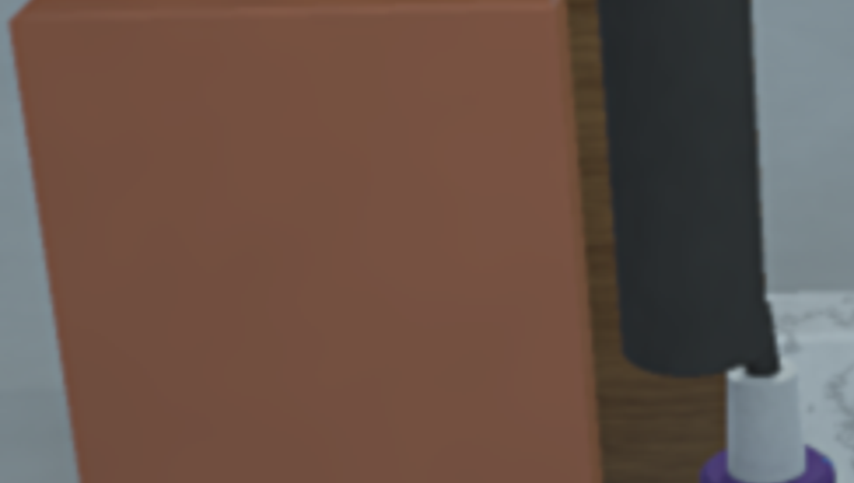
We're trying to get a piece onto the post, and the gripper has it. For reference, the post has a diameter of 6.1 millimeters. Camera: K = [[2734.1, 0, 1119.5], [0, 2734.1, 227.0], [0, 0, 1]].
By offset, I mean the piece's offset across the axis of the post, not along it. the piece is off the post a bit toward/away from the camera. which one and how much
toward, 8.1 mm
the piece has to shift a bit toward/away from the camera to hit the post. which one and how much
away, 8.1 mm
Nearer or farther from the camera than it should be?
nearer
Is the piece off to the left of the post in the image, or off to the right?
It's off to the left.
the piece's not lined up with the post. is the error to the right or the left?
to the left
